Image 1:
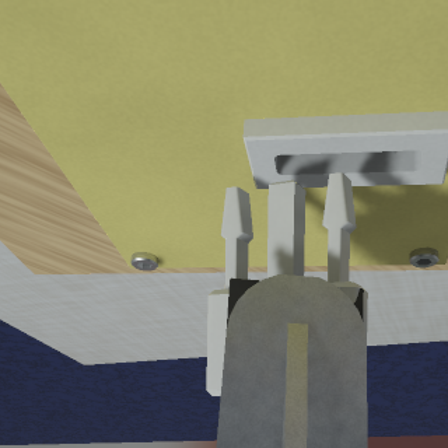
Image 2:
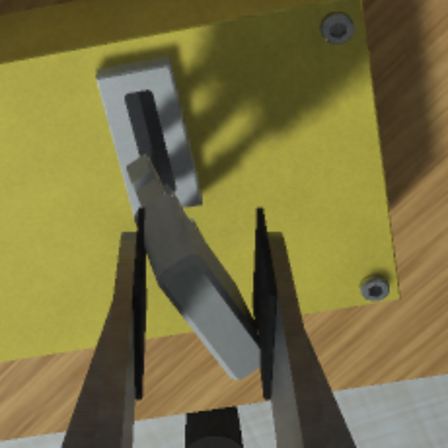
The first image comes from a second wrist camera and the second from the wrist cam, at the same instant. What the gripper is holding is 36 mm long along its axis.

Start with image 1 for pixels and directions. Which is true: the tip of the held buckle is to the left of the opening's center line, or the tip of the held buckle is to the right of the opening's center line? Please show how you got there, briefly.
Leading end at (287, 184), opening at (347, 163)
Gap along the axis ≈ 3.6 mm
Pushed straight in, it lands at (288, 165)
Its miss has a component of 59.4 px to the left
Scale that way ≈ 5.96 px/mm
Offset = 59.4 / 5.96 = 10.0 mm
Answer: Left
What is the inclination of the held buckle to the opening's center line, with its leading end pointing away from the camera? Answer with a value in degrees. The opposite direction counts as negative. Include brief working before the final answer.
If it were straight, the held buckle would be seen about 57° from end-on
It's seen about 73° from end-on
Its tail end leans 73 - 57 = 16° further from the camera, so its leading end points nearer to the camera
Answer: -16
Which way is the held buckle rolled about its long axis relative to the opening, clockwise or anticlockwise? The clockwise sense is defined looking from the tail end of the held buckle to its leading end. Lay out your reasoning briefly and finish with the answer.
Across its leading end, its midline runs from (232, 192) to (347, 176)
Matched to the opening, that would run from (225, 186) to (350, 183)
So it's rolled about 18° anticlockwise
Answer: Anticlockwise
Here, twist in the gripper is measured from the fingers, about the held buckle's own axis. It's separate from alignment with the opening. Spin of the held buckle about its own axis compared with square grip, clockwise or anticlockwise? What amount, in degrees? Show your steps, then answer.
Across its leading end, its midline runs from (232, 192) to (347, 176)
Square in the fingers, that would run from (224, 182) to (349, 187)
So it's rolled about 30° anticlockwise
Answer: 30° anticlockwise
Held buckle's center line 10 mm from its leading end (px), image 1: (286, 244)
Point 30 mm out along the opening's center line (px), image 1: (343, 332)
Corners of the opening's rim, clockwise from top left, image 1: (273, 155), (423, 150), (420, 171), (277, 175)
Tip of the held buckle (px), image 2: (162, 196)
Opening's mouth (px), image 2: (151, 144)
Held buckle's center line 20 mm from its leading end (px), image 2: (190, 260)
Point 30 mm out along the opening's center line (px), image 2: (145, 248)
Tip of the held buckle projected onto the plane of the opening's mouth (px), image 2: (162, 185)
